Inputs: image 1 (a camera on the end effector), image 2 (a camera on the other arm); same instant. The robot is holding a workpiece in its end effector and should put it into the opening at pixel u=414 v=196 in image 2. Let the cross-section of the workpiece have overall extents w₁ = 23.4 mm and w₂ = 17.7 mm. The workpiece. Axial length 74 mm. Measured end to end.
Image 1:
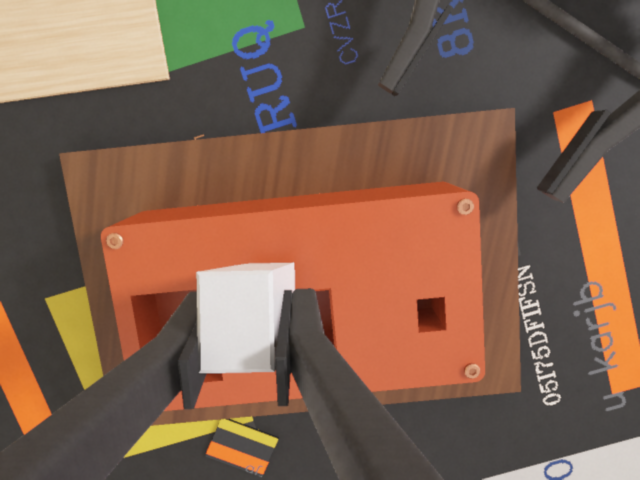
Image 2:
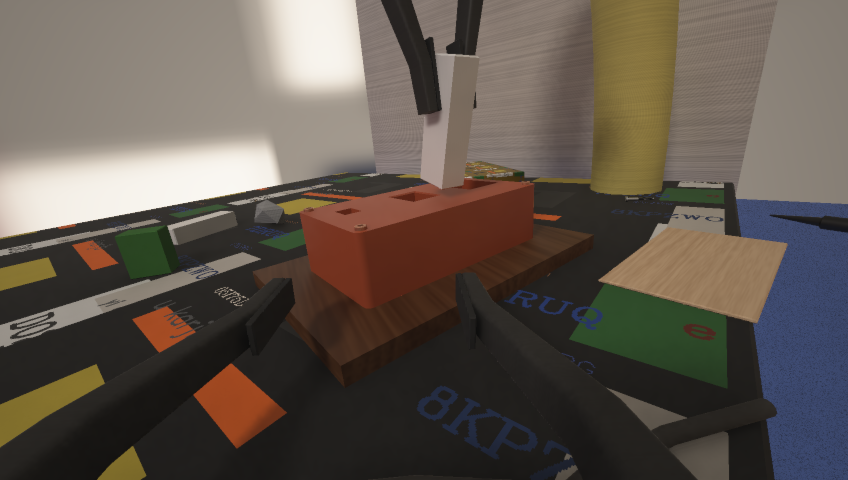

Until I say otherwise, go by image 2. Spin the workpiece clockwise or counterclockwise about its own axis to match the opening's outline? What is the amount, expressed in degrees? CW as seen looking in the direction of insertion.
4 deg counterclockwise
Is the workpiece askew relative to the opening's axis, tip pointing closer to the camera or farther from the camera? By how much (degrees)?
10 deg farther
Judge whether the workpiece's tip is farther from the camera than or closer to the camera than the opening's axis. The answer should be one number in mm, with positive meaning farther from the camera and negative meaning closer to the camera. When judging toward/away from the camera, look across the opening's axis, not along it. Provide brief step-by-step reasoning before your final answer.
Image 2: tip at (441, 182), opening at (414, 196)
Image 1: tip at (271, 294), opening at (304, 326)
Let g be the gap along the axis, d the offset away from image 2's camera, and s the offset to the right in image 2
s ≈ 19.0 mm
In image 2 it looks 7.0 mm out along the axis: 0.98 g + 0.19 d - 0.01 s = 7.0
In image 1 it looks -11.2 mm out along the axis: 0.37 g + 0.81 d - 0.46 s = -11.2
Solving: g = 8.7 mm, d = -7.0 mm
Answer: -7.0
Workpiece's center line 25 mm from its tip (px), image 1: (262, 301)
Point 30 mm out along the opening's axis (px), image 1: (302, 359)
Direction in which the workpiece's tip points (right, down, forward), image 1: [0.02, 0.02, 1.00]
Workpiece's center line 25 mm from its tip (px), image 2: (445, 144)
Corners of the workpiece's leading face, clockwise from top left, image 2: (422, 179), (440, 176), (461, 186), (441, 189)
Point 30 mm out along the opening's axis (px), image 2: (410, 151)
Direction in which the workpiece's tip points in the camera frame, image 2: [-0.06, 0.88, 0.48]
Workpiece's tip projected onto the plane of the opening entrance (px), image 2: (442, 195)
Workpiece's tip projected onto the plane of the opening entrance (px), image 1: (273, 287)
